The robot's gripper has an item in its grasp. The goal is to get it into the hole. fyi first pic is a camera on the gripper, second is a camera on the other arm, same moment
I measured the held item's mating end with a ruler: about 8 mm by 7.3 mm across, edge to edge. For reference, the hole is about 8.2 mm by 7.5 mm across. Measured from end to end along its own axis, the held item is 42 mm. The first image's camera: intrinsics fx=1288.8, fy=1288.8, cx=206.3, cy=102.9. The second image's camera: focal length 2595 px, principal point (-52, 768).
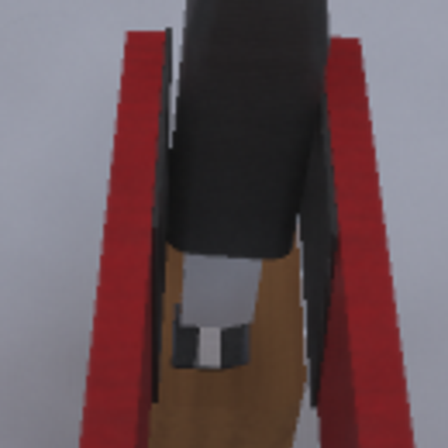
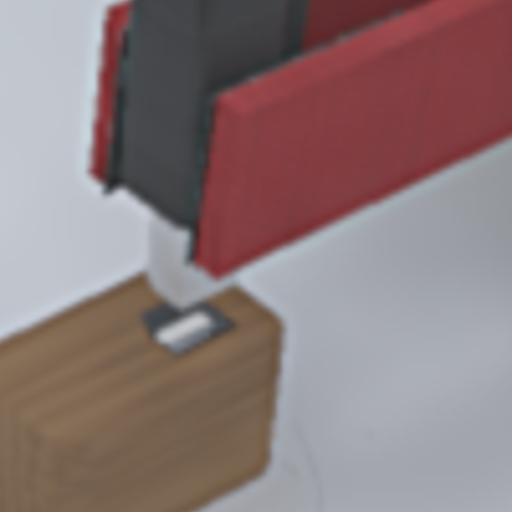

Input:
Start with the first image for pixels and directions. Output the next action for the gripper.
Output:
It's lined up and straight, so slide it straight in.
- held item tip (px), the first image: (216, 300)
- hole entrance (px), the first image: (211, 337)
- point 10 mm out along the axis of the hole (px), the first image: (220, 271)
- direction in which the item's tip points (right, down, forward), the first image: [-0.09, 0.79, 0.61]
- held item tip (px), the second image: (187, 281)
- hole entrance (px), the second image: (183, 322)
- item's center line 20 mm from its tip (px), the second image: (198, 126)
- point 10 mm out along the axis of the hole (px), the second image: (189, 249)
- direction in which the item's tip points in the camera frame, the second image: [0.01, 0.66, 0.75]
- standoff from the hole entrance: 5.7 mm
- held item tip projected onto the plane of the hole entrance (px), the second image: (183, 322)
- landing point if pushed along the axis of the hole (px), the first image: (211, 338)
